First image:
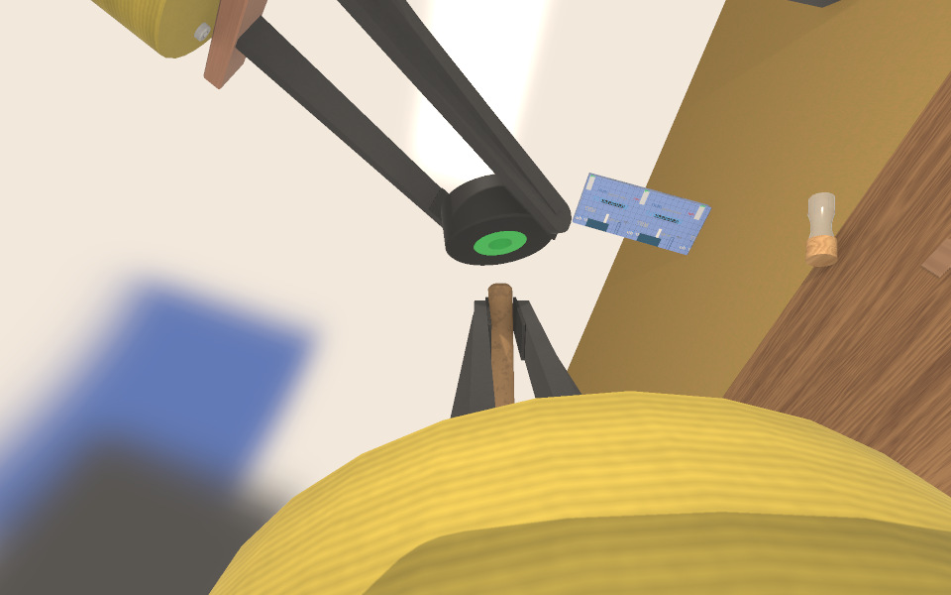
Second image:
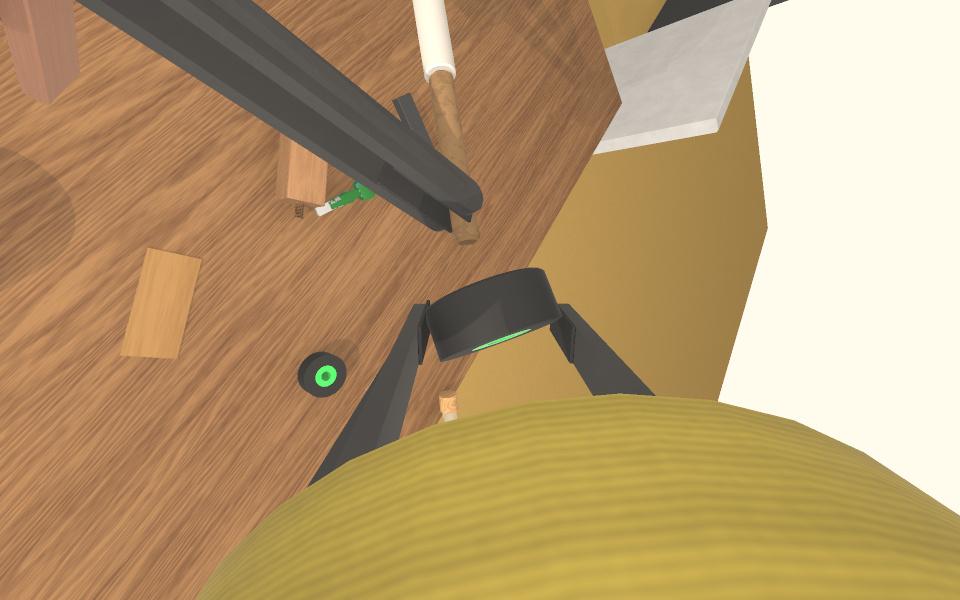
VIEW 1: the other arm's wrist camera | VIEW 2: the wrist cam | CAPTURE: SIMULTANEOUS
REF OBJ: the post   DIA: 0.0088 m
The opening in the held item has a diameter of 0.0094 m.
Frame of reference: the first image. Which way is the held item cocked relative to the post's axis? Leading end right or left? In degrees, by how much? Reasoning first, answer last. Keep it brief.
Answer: Leading end at [500, 244]
10 mm back along its center line: [496, 221]
If it were straight, that would be at [499, 219]
The difference has a component of 3.8 px left
At about 2.58 px/mm, that's 3.8 / 2.58 = 1.5 mm
Its tail end leans asin(1.5 / 10) = 9° that way, so its leading end points right
Answer: 9° right
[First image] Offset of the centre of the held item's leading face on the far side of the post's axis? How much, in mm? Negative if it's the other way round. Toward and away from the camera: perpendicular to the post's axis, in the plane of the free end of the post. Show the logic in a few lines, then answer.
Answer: The first image: leading end at [500, 244], post at [500, 284]
The second image: leading end at [484, 292], post at [467, 242]
Let g be the gap along the axis, d the offset away from the first image's camera, and s the offset to the right in the first image
s ≈ 0.2 mm
In the first image it looks 15.6 mm out along the axis: 0.97 g - 0.22 d = 15.6
In the second image it looks 2.7 mm across the axis (right is positive): 0.69 d - 0.73 s = 2.7
Solving: g = 17.0 mm, d = 4.1 mm
Answer: 4.1
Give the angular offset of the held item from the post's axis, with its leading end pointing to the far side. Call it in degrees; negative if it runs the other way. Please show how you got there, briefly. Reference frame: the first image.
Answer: Leading end at [500, 244]
10 mm back along its center line: [496, 221]
If it were straight, that would be at [499, 219]
The difference has a component of 1.1 px to the far side
At about 0.99 px/mm, that's 1.1 / 0.99 = 1.1 mm
Its tail end leans asin(1.1 / 10) = 6° that way, so its leading end points to the near side
Answer: -6
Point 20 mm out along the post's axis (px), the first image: [499, 232]
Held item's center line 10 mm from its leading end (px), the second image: [494, 320]
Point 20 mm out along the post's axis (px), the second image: [477, 301]
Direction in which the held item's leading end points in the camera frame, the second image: [-0.34, -0.93, 0.16]
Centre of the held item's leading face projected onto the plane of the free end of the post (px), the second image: [476, 243]
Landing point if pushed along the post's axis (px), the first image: [500, 287]
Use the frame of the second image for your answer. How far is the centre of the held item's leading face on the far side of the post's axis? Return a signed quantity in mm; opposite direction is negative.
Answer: 3.3
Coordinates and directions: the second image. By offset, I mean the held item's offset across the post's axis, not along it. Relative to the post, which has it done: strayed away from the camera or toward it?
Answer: away
